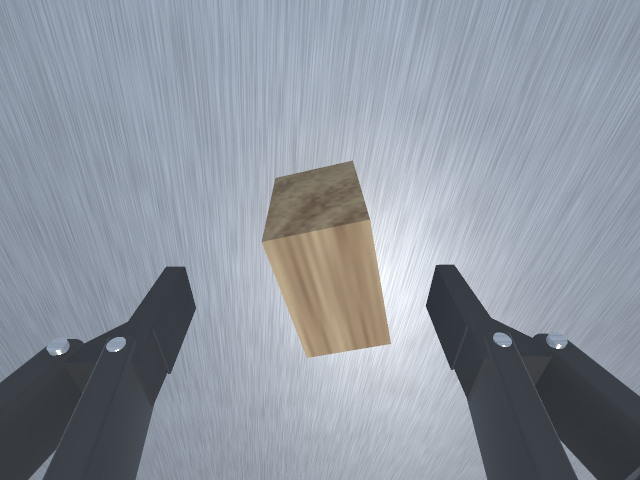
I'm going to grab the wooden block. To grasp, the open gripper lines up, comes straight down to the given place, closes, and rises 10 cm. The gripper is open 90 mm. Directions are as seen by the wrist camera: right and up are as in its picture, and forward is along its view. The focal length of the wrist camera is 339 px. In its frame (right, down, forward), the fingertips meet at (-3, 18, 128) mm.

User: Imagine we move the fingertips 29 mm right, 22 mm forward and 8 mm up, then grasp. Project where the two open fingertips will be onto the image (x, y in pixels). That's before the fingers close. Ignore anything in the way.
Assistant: (277, 261) and (480, 260)

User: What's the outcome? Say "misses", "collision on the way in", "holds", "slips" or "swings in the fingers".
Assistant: holds

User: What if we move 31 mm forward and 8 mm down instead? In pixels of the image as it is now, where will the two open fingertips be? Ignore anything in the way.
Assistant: (215, 295) and (408, 293)

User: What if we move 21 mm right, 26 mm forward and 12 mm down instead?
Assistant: (260, 305) and (458, 303)
